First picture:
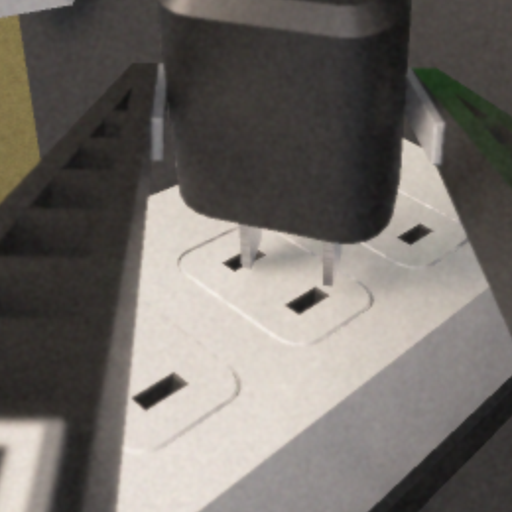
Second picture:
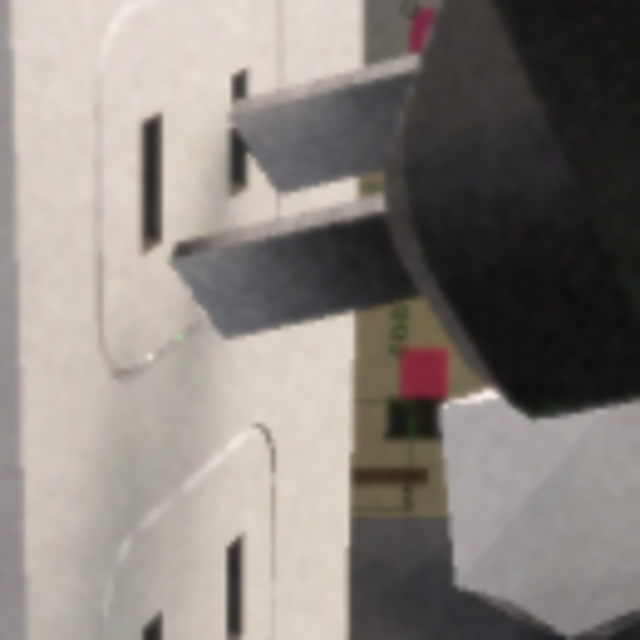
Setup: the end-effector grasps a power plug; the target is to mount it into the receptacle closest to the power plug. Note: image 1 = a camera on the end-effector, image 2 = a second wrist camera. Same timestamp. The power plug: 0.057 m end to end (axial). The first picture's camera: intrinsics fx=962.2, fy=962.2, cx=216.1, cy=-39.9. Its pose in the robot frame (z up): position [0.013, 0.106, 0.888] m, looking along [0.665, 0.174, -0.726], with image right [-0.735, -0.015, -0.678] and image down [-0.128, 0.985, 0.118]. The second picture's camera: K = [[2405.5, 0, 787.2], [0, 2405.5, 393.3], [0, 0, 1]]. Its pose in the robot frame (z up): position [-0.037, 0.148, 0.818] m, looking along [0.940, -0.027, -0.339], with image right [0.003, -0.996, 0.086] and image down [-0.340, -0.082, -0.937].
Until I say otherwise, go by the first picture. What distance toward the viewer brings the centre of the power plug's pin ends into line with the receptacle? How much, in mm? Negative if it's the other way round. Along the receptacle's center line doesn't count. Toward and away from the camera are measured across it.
2.7
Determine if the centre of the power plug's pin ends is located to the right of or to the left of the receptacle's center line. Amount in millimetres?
right, 2.1 mm
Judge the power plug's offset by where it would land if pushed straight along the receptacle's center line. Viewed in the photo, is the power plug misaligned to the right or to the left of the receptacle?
Right
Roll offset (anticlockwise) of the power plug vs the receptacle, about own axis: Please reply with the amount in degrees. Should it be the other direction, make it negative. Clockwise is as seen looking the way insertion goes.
26
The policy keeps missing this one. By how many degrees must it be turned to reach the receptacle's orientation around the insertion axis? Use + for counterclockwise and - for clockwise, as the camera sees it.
-26°
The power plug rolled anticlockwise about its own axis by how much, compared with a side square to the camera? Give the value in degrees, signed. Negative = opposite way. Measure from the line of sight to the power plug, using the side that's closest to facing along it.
-15
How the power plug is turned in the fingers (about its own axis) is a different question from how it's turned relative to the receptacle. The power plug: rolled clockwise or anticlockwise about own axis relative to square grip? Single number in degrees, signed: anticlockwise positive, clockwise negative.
-18
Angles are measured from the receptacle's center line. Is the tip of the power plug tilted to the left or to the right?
The tip is tilted to the right.
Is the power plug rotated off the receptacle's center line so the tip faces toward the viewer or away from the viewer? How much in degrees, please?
away, 20°
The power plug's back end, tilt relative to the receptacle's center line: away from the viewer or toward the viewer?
toward
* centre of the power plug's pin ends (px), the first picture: [291, 262]
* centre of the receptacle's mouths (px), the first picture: [274, 279]
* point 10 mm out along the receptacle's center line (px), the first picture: [285, 221]
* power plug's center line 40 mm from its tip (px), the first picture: [285, 64]
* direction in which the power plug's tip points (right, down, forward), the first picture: [0.06, 0.83, 0.56]
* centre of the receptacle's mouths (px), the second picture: [197, 157]
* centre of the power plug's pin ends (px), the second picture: [224, 219]
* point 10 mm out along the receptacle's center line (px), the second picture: [363, 179]
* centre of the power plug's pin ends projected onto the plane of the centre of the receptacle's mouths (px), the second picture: [195, 215]
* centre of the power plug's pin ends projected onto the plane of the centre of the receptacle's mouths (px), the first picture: [290, 272]
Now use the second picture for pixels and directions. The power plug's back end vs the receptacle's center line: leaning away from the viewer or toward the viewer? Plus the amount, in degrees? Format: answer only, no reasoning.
toward, 10°
